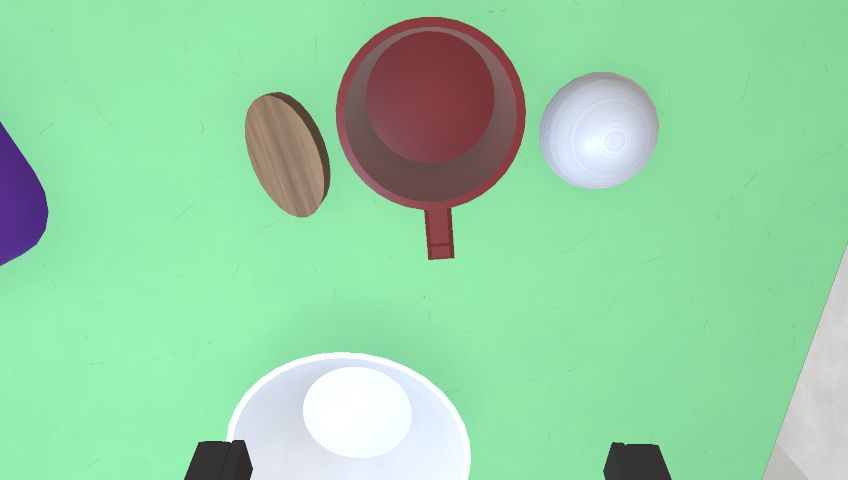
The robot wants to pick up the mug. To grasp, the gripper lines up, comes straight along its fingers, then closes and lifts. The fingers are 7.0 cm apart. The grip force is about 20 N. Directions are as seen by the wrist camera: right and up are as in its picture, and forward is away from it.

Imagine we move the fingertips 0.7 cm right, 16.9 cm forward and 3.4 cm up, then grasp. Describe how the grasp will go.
The fingers miss it, and close on air.

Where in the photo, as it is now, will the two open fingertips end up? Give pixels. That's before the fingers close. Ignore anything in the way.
[368, 255] and [508, 256]

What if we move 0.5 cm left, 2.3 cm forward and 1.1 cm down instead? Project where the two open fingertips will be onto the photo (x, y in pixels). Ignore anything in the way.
[259, 464] and [554, 466]
